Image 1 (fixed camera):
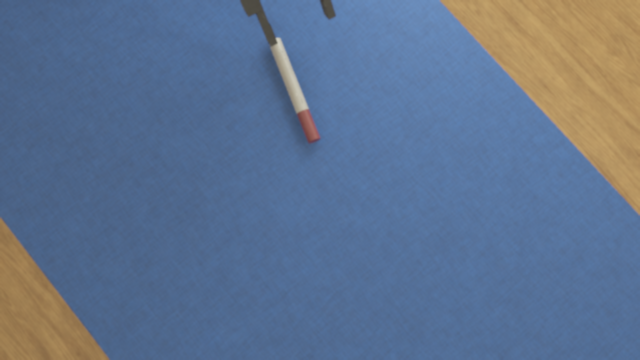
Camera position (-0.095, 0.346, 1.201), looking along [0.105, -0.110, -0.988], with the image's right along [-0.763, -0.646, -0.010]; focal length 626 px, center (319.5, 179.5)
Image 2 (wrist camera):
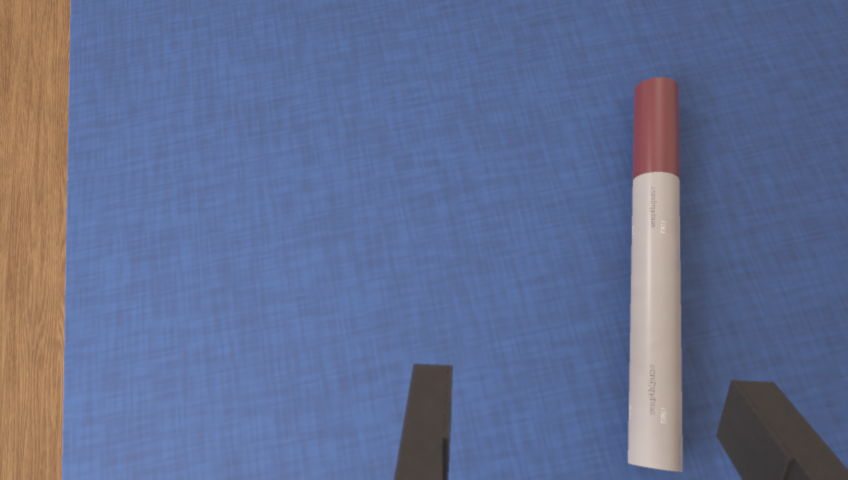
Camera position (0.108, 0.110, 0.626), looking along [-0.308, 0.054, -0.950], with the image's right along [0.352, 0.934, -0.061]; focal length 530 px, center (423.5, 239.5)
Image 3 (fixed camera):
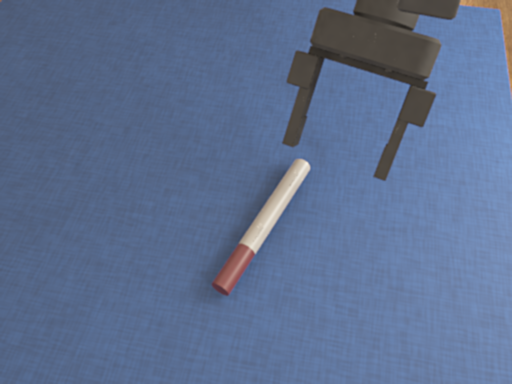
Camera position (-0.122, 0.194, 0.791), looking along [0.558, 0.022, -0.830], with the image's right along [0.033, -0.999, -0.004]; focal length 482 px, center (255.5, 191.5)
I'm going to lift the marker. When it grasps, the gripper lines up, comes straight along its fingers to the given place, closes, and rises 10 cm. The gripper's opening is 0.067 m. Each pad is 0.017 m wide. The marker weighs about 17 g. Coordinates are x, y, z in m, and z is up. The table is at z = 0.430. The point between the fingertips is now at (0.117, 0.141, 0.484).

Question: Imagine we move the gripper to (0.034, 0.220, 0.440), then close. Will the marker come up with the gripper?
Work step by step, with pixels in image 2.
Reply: Open fingertips: (564, 116) and (742, 119)
Their height above the table: 0.010 m
Way in: clear.
The fingers overlap it by 0.016 m from their tips.
Width at the pads: 0.016 m
Once gripped, the pads press on it head-on.
Weight: about 17 g
Center of mass: (655, 256)
The pads can hold that.
Answer: Yes

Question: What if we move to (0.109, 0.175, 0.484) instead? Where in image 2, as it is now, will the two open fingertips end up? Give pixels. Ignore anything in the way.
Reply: (560, 314) and (826, 326)

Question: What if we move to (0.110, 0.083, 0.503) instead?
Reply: (197, 454) and (503, 474)
